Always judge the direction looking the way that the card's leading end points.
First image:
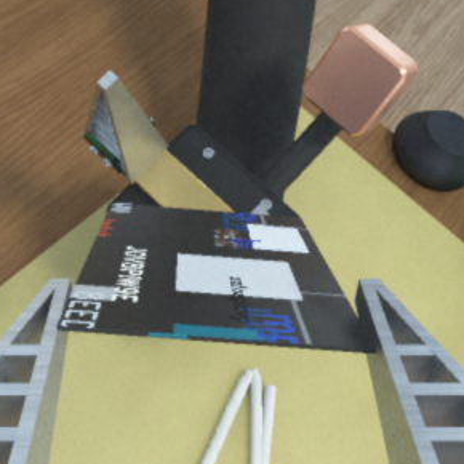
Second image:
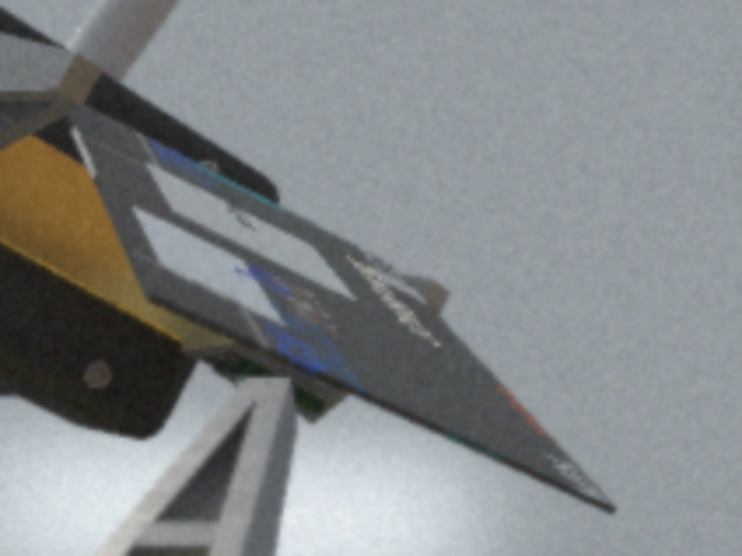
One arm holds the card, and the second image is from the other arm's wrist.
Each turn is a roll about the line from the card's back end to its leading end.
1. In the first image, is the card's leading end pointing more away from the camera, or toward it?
Away

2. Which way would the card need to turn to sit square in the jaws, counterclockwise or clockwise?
Counterclockwise
